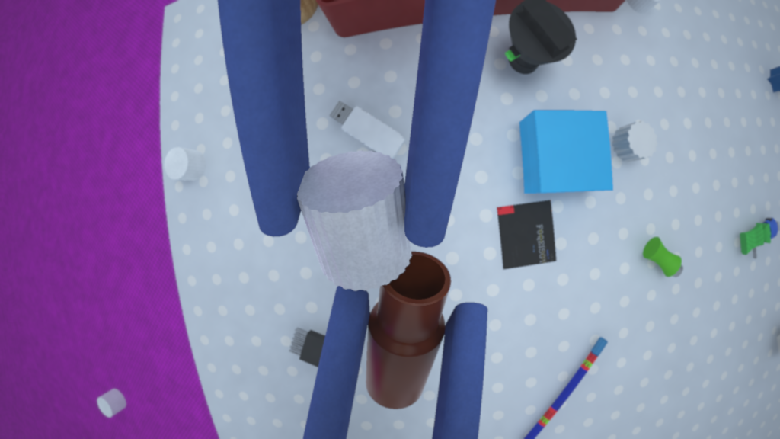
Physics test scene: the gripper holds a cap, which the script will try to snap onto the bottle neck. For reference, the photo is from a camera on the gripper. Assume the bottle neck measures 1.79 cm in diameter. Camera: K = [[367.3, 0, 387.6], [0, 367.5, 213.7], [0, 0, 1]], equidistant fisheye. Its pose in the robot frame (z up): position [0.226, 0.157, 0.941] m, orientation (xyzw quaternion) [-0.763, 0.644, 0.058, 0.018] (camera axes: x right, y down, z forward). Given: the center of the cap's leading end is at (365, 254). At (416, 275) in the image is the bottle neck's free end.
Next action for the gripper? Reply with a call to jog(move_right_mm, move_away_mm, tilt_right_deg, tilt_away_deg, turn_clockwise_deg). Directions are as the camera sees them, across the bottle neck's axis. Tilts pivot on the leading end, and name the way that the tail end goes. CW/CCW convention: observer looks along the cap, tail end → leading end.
jog(13.2, -2.5, 11, 0, 0)
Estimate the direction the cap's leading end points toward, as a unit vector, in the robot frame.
[-0.78, -0.19, -0.60]
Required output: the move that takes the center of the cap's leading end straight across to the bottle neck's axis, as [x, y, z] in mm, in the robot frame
[-0.7, -13.4, 0.9]
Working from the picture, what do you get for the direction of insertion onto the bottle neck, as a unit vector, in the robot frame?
[-0.80, 0.00, -0.60]
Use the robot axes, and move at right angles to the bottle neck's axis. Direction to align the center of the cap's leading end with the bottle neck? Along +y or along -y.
-y
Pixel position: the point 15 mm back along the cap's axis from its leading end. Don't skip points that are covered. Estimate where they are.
(354, 207)
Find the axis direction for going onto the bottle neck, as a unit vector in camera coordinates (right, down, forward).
[-0.06, 0.76, 0.65]
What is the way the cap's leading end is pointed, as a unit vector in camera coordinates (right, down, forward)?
[0.12, 0.77, 0.63]
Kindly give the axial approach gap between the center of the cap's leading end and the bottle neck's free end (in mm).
3.2
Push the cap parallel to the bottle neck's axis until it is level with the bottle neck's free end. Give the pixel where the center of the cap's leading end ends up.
(365, 263)
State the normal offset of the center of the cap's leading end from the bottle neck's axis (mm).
13.4
